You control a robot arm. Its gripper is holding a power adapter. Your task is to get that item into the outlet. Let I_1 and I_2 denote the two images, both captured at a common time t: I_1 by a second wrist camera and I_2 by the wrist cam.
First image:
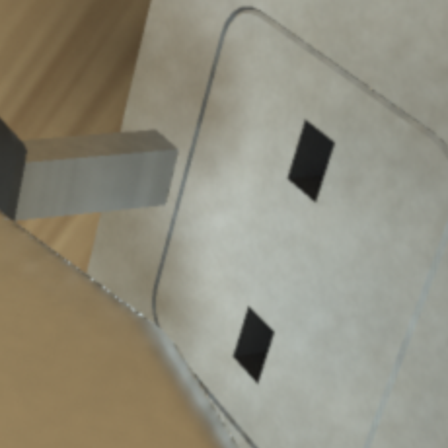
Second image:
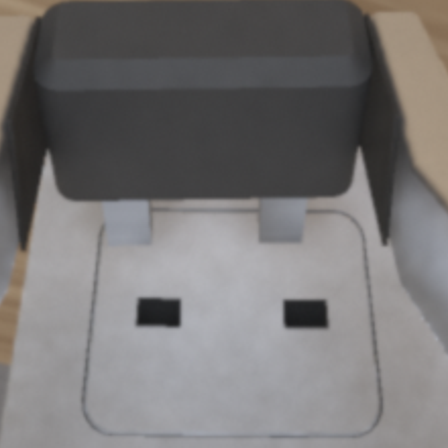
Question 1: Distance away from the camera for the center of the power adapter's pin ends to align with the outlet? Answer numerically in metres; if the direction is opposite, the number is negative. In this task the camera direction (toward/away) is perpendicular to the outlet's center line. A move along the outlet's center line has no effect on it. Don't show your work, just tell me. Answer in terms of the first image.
-0.0080

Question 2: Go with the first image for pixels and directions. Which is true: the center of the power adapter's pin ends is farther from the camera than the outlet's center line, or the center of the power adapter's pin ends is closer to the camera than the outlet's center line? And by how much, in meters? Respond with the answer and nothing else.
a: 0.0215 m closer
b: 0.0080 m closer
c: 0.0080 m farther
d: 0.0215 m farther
c

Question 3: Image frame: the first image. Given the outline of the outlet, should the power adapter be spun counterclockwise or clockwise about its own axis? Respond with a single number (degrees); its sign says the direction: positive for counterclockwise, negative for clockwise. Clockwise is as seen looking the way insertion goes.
-1

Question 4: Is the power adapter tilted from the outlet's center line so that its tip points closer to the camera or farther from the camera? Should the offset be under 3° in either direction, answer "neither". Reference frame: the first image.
neither

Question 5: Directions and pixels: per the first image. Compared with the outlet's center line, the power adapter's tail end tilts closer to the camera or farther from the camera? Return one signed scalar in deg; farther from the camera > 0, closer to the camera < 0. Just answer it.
0

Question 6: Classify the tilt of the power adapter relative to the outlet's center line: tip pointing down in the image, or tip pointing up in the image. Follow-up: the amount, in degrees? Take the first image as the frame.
0°
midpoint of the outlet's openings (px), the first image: [280, 256]
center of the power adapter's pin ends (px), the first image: [143, 260]
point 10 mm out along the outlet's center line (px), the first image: [195, 267]
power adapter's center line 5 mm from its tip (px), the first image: [100, 265]
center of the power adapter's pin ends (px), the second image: [205, 233]
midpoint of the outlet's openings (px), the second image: [232, 313]
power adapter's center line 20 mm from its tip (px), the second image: [204, 157]
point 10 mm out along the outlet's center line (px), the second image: [233, 281]
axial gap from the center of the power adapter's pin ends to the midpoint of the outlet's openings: 0.0106 m
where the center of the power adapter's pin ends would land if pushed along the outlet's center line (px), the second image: [205, 267]
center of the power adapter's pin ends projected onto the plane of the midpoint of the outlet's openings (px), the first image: [229, 249]
